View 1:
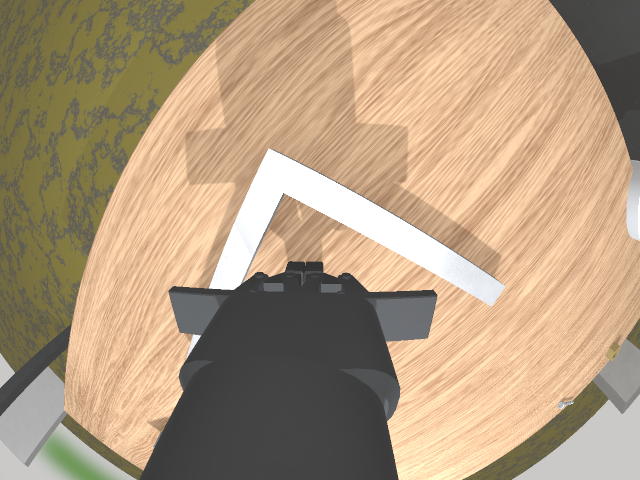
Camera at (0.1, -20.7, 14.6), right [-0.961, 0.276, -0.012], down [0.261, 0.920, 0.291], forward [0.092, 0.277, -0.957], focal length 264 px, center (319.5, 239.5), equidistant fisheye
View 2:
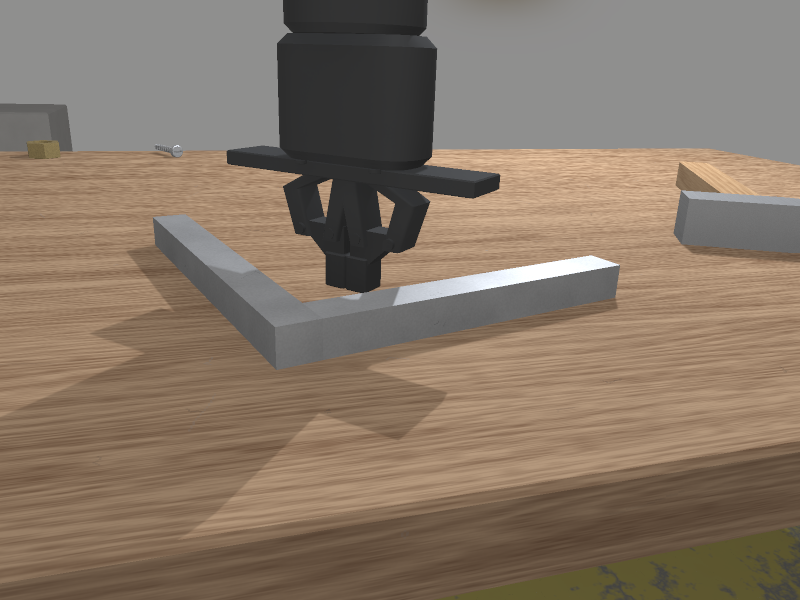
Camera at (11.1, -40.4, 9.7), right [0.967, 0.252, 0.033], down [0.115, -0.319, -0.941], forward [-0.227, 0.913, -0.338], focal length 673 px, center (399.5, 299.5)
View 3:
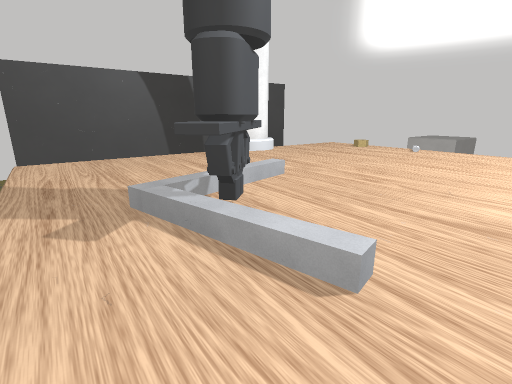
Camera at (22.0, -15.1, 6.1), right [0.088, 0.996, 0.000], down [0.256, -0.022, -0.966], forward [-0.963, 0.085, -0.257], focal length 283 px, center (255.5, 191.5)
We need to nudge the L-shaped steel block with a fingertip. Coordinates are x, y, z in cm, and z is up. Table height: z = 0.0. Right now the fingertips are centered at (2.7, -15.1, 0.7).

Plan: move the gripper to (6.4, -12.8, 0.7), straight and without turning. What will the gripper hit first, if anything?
Nothing

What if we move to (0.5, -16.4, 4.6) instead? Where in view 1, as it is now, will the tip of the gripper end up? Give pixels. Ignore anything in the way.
(342, 268)

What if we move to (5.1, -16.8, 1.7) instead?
(253, 260)
